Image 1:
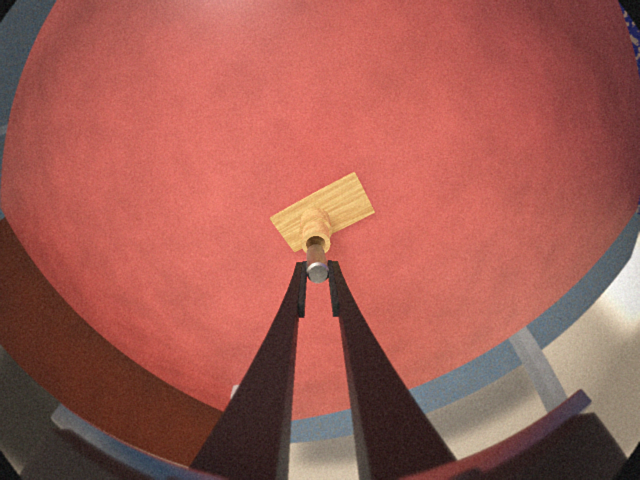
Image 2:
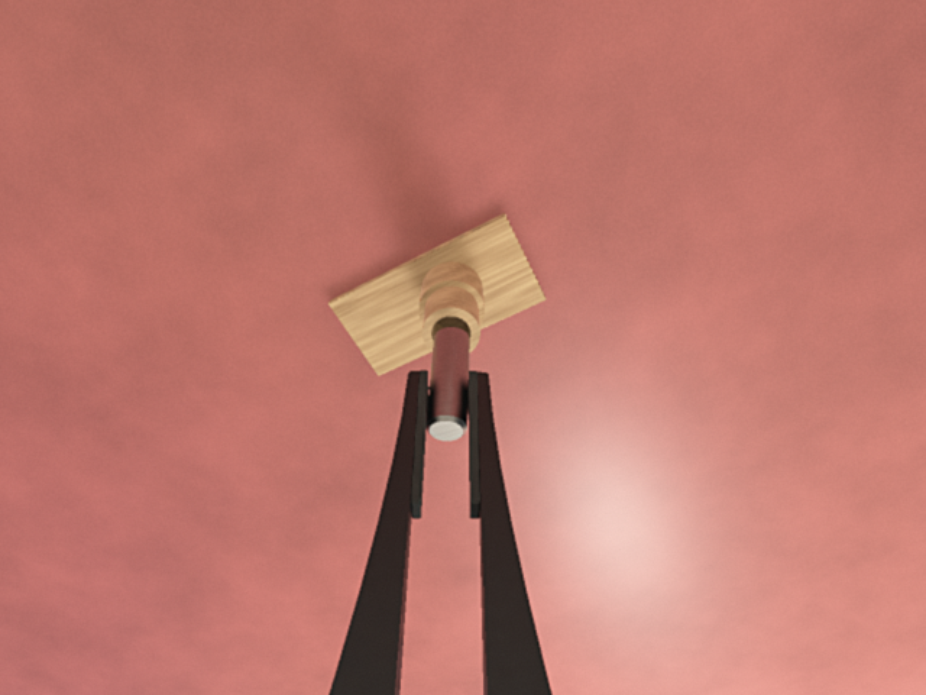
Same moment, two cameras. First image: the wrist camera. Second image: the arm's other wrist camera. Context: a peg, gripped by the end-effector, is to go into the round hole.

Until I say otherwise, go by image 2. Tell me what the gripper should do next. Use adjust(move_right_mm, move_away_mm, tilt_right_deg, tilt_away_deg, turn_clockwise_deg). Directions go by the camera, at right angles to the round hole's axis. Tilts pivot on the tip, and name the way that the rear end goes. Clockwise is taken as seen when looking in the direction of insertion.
adjust(-0.3, 2.0, 2, -17, 0)
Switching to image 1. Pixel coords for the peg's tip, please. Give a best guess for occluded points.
[315, 252]
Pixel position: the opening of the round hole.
[315, 244]
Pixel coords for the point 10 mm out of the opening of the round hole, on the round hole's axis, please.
[316, 253]
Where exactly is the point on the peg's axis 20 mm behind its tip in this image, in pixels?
[316, 264]
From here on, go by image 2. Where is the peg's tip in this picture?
[452, 337]
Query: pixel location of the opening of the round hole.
[451, 333]
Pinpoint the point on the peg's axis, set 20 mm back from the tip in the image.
[448, 390]
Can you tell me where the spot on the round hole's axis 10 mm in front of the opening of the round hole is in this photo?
[450, 350]
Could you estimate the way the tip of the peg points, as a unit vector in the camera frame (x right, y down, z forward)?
[0.03, -0.72, 0.69]
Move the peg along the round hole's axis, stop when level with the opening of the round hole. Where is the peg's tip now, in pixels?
[452, 328]
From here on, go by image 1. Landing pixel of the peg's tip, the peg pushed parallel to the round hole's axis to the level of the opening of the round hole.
[315, 247]
